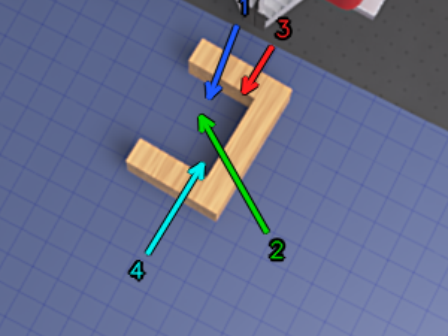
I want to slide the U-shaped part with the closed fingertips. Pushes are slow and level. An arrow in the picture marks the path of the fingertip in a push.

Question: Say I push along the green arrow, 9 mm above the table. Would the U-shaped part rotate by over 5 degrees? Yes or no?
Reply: Yes
